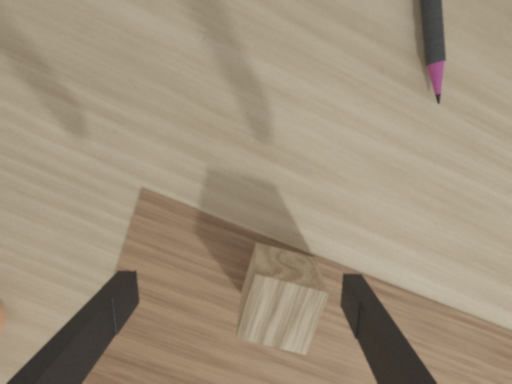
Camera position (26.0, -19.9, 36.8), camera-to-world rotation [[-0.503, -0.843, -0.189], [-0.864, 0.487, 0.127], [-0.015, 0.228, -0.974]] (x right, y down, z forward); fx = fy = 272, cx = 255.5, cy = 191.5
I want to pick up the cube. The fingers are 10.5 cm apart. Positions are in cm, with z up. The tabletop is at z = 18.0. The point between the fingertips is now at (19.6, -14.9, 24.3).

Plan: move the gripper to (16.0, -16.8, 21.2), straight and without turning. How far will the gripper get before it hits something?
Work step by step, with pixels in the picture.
Path of the gripper's tip: (239, 288) to (296, 290)
Height above the table: 6.3 cm to 3.2 cm
Nothing is in the way.
Answer: All the way
